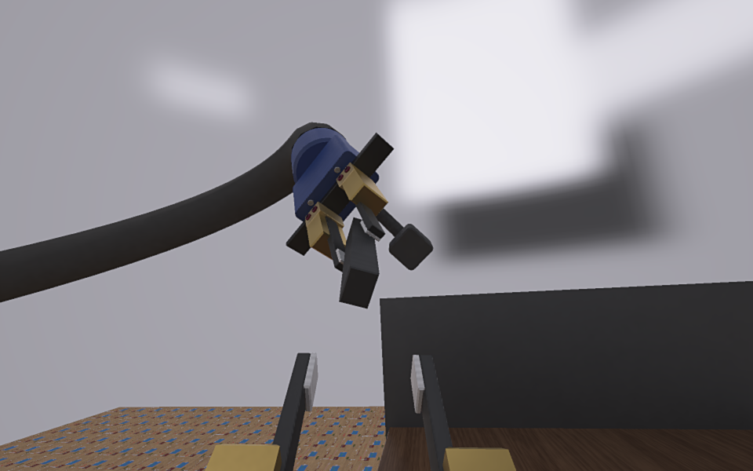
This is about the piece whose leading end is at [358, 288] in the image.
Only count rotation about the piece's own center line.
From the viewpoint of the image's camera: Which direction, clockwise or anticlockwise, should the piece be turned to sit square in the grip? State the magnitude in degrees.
clockwise, 23°

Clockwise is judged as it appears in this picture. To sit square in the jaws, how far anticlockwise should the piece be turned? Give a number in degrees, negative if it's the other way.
-23

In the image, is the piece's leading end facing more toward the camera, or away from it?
toward
